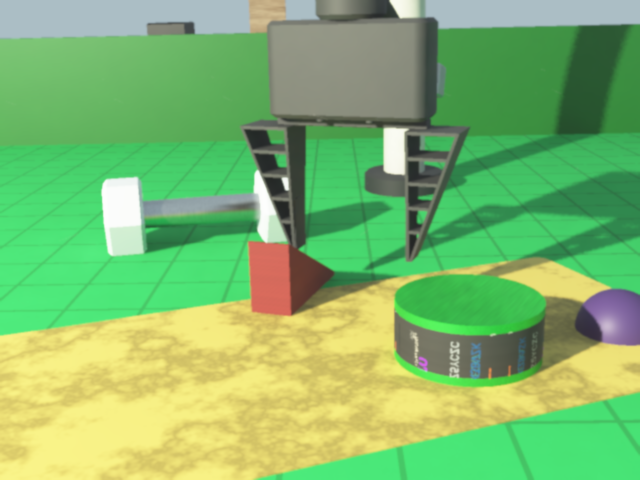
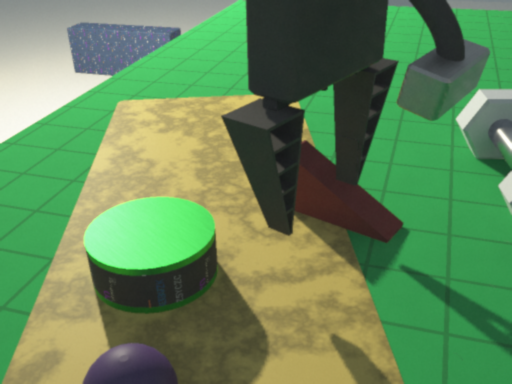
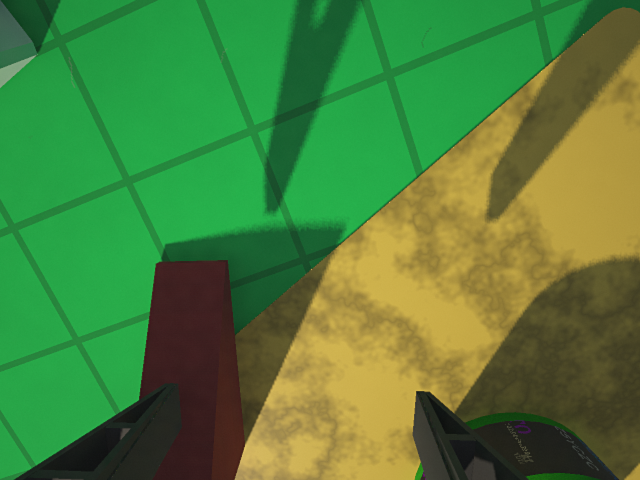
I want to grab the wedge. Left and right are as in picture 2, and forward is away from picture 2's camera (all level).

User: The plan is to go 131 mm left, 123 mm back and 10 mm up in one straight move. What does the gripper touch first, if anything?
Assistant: Nothing
